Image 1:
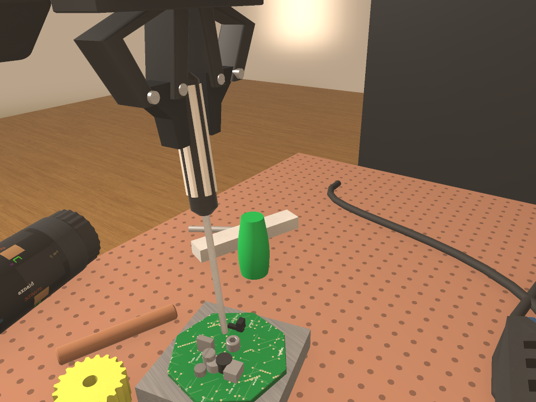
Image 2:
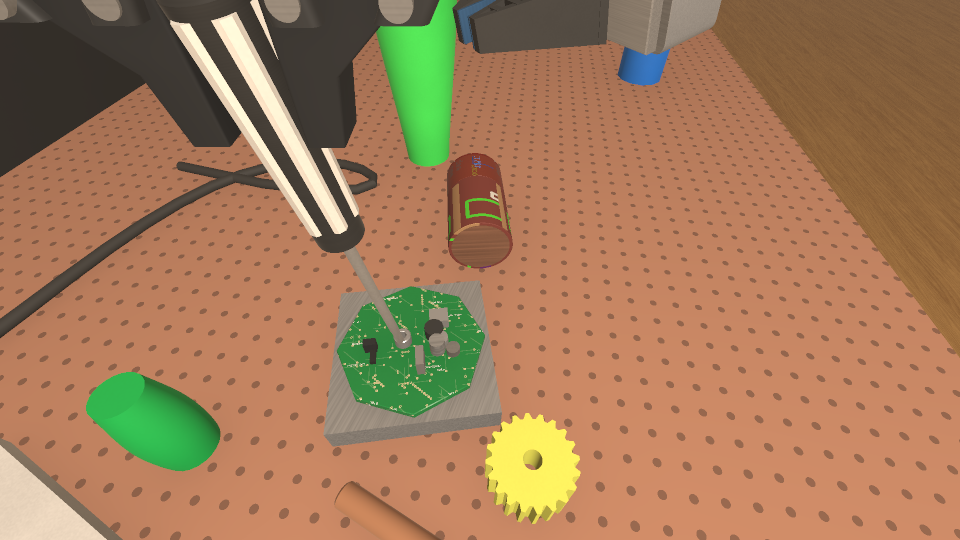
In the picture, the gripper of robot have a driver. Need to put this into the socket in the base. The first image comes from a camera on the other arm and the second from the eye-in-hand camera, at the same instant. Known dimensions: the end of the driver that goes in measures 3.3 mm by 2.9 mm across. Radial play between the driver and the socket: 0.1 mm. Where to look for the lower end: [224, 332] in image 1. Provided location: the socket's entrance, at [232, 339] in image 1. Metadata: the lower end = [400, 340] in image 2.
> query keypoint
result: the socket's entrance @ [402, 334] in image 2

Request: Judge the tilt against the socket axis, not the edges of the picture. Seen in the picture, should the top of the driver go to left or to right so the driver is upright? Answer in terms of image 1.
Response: right
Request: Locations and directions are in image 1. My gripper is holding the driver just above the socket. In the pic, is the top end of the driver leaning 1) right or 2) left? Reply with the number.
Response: 2
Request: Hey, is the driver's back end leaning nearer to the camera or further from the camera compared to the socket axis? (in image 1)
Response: further
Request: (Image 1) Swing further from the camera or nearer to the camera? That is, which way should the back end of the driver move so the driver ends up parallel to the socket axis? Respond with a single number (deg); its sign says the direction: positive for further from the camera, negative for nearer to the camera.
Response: -8
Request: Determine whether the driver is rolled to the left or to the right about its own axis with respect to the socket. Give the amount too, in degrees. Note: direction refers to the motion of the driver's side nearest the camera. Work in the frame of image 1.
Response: Unclear from this view: somewhere between 12° left and 22° right. I'd look again from closer, or from another side.
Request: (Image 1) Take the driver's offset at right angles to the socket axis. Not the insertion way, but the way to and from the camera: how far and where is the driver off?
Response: 2.4 mm too far from the camera
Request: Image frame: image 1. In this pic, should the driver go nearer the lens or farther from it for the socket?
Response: Nearer
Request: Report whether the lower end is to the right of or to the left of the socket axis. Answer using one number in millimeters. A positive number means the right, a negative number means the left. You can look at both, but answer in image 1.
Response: -3.7
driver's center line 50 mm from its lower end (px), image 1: [210, 242]
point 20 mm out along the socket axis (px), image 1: [230, 308]
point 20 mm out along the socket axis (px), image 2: [394, 305]
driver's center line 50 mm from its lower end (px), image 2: [361, 270]
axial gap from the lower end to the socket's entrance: 3.0 mm
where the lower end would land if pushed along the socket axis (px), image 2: [401, 344]
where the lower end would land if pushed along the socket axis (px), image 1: [225, 337]
